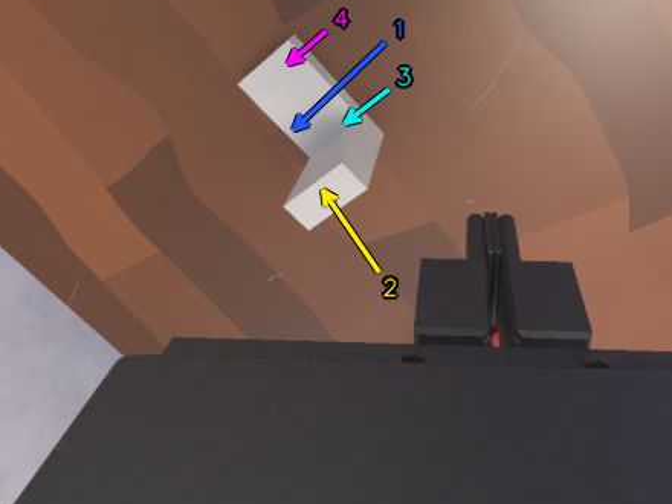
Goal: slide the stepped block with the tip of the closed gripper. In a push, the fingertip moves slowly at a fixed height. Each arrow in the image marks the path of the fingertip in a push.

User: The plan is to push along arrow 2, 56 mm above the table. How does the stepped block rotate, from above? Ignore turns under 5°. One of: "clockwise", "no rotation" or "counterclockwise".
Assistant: no rotation
